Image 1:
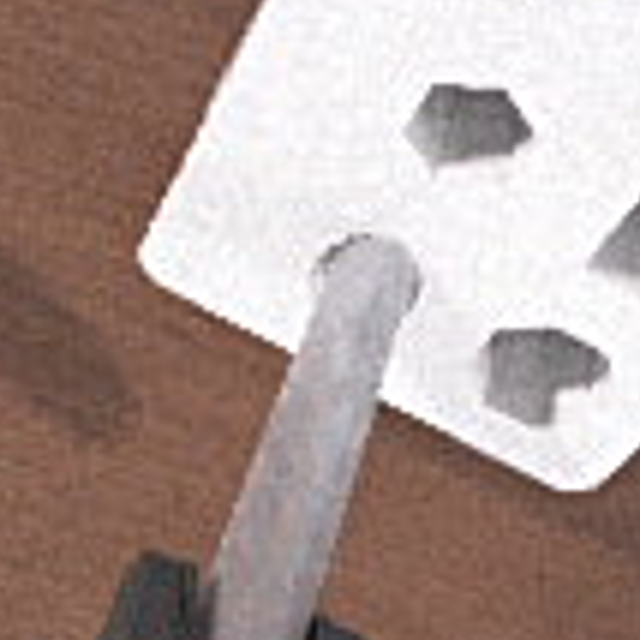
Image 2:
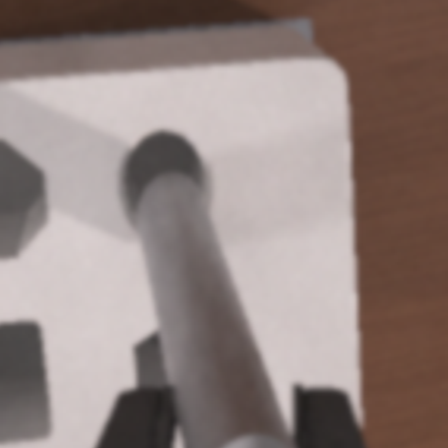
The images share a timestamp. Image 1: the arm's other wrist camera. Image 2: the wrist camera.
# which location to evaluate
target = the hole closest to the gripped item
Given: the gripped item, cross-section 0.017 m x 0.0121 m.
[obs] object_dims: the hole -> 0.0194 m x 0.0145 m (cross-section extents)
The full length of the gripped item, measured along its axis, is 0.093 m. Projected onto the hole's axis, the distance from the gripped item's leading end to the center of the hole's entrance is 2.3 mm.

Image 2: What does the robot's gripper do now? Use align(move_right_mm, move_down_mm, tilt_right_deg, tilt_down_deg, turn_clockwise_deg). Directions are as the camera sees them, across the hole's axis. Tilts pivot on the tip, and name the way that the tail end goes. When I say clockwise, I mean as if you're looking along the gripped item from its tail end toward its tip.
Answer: align(-0.8, -5.0, -2, -4, -3)
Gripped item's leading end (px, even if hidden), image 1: [371, 273]
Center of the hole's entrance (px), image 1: [363, 285]
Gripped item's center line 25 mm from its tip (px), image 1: [333, 381]
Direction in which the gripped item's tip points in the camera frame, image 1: [0.30, -0.54, 0.79]
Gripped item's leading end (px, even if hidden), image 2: [171, 217]
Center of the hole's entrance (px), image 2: [165, 186]
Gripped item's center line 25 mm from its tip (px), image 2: [187, 271]
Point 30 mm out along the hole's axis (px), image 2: [175, 233]
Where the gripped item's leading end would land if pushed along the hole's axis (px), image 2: [171, 213]
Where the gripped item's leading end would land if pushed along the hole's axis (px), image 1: [374, 263]
